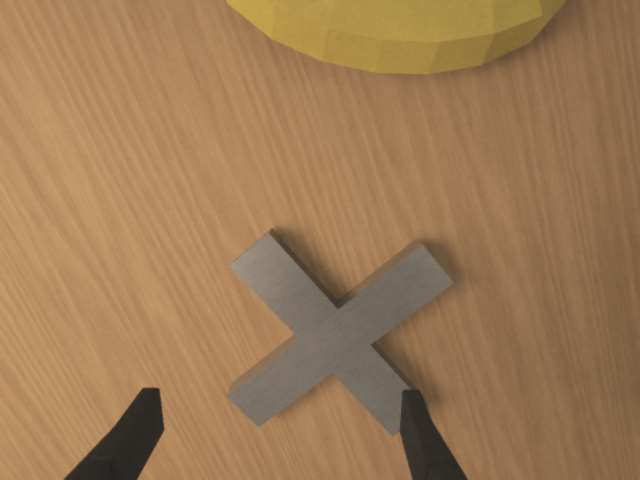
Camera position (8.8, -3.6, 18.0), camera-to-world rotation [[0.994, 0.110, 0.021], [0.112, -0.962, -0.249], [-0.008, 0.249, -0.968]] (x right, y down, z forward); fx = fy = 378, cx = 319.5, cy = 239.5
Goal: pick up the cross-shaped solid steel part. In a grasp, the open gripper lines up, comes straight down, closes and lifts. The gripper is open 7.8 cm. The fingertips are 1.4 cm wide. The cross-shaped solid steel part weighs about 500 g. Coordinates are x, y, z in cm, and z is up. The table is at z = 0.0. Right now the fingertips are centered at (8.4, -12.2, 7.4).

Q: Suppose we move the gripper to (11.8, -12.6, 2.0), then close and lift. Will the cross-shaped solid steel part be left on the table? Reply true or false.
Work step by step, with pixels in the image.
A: Open fingertips: (281, 344) and (447, 345)
Their height above the table: 2.0 cm
Way in: clear.
Between the pads: nothing. They close 0.9 cm short of it.
Answer: true
